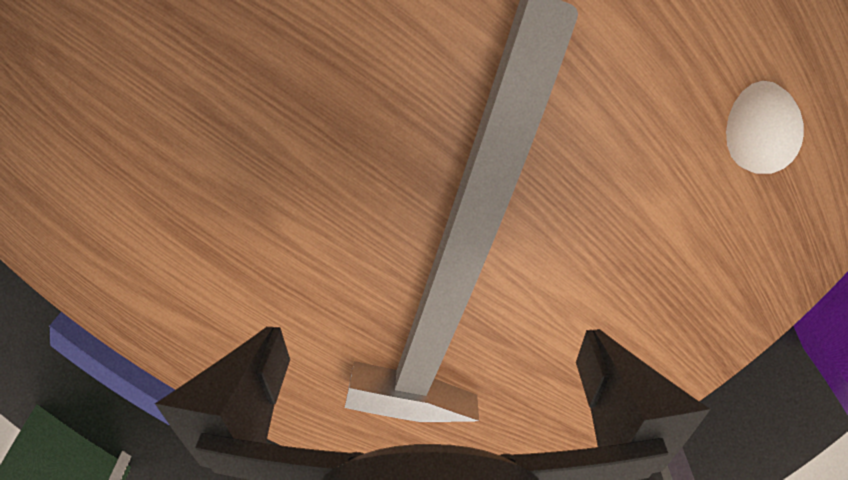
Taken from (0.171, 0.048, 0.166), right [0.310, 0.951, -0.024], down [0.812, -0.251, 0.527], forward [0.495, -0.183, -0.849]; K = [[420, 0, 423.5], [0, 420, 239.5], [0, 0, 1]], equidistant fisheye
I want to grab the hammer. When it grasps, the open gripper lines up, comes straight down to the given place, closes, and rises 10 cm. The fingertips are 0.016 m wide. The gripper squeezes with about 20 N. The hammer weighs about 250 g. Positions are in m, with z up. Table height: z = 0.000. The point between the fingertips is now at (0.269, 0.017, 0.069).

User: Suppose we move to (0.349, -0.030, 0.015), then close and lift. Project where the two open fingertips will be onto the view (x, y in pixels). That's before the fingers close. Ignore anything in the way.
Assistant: (311, 382) and (486, 387)

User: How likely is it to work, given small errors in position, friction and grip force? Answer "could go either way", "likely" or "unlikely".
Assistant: could go either way
